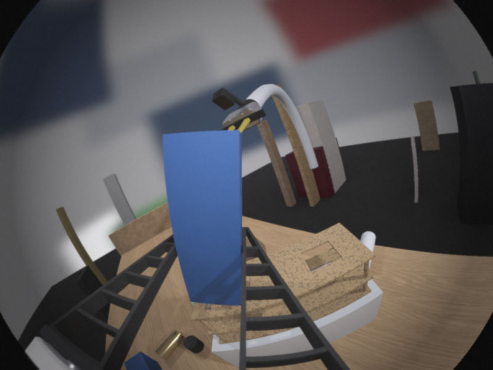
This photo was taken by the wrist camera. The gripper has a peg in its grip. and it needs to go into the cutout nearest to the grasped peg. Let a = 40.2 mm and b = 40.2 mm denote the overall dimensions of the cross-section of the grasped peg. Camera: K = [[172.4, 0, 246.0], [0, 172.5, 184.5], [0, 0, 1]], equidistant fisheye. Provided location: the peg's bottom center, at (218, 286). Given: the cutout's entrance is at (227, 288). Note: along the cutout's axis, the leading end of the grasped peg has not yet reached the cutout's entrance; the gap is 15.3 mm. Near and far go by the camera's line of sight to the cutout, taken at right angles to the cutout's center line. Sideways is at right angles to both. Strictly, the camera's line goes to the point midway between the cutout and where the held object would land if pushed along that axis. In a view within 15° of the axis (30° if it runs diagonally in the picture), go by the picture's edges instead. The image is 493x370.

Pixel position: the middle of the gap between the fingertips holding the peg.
(216, 230)

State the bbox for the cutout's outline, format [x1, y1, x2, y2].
[205, 267, 250, 309]

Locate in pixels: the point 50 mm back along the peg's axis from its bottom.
(213, 238)

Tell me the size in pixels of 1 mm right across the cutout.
1.0

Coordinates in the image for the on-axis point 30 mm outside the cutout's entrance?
(213, 266)

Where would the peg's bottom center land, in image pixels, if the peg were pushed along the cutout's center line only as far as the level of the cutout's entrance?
(226, 296)

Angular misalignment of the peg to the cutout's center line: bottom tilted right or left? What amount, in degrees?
left, 18.9°

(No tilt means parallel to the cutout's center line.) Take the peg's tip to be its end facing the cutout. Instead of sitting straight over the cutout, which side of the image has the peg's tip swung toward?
Left

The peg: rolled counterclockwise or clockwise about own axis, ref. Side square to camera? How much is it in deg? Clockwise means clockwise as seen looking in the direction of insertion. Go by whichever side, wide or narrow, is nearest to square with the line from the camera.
clockwise, 12.8°

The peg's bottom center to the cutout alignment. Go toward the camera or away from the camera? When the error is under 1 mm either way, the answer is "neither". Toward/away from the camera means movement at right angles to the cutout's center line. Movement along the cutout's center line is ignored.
away

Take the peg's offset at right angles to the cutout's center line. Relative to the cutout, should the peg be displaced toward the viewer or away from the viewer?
Away from the viewer

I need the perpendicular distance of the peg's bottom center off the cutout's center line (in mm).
11.3 mm
